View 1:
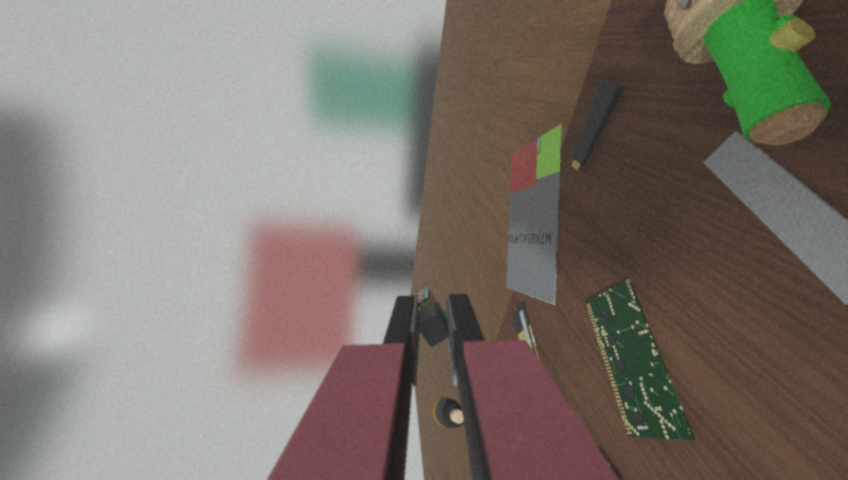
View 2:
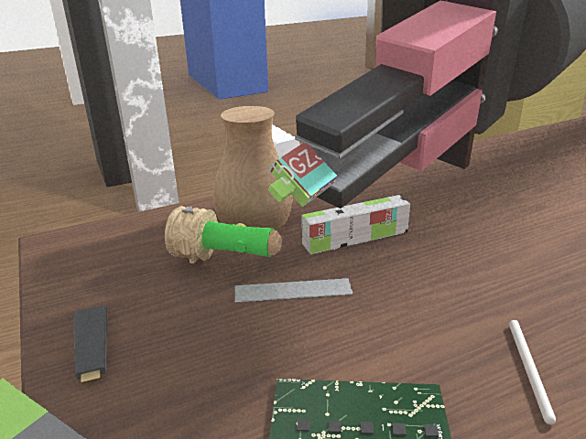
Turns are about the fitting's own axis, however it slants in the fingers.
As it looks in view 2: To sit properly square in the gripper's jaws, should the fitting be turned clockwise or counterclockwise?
counterclockwise

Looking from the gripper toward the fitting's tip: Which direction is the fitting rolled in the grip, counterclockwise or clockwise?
counterclockwise
